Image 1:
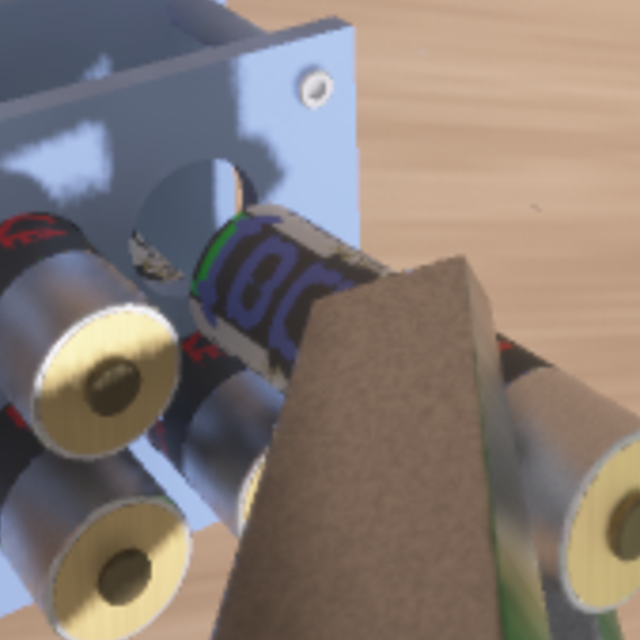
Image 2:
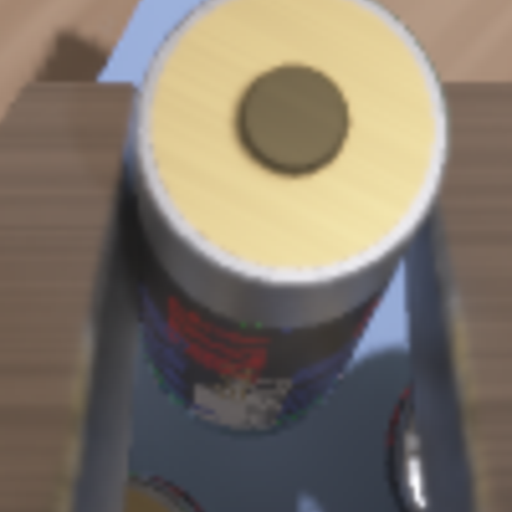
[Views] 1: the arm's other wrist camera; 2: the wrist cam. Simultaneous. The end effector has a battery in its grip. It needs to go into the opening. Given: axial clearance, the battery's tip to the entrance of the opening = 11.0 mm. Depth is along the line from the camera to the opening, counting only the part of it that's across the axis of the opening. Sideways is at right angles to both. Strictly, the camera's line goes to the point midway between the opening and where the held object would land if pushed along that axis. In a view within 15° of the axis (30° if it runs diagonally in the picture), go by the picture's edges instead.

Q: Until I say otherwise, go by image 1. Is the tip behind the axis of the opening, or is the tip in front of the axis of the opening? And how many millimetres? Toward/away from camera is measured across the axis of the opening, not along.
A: 0.2 mm behind

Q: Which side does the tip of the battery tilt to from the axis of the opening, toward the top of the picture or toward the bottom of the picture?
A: Down

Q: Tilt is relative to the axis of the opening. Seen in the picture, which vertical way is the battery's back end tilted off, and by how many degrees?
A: Up, 4.7°

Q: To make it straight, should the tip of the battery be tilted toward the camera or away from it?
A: The tip should be tilted 4.0° away from the camera.

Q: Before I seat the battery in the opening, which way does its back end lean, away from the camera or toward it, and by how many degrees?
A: Away from the camera, by 4.0 degrees.
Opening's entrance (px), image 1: (196, 228)
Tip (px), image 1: (249, 273)
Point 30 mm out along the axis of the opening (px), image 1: (351, 360)
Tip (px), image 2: (249, 313)
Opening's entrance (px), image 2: (247, 325)
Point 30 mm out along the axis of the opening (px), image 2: (242, 290)
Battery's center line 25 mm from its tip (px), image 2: (267, 235)
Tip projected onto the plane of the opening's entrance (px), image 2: (250, 325)
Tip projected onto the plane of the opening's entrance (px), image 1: (197, 229)
